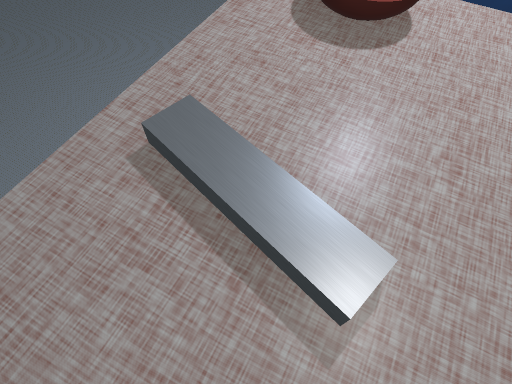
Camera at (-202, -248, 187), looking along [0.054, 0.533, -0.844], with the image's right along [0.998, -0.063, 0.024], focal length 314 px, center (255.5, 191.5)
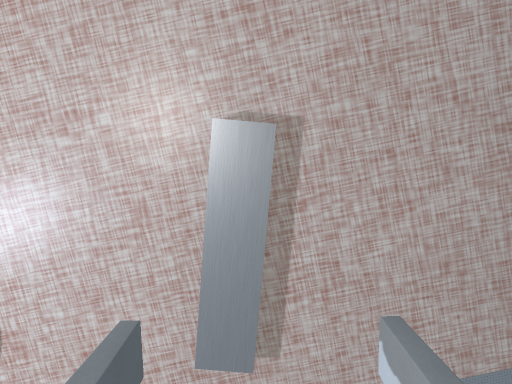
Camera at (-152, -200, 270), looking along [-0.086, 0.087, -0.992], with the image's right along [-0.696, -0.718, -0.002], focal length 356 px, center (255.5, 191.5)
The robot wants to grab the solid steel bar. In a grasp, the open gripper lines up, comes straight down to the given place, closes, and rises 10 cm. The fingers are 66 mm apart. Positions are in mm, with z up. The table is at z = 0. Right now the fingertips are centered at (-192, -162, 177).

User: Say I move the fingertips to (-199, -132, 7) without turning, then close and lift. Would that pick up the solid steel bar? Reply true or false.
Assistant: true

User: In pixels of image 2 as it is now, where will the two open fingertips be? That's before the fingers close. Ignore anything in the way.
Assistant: (193, 255) and (280, 254)

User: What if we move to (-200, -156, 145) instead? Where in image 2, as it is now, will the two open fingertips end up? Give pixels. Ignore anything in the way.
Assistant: (174, 327) and (352, 324)

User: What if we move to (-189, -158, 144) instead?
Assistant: (158, 299) and (336, 296)

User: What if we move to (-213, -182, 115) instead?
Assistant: (251, 274) and (396, 272)

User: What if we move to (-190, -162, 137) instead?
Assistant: (170, 287) and (339, 285)
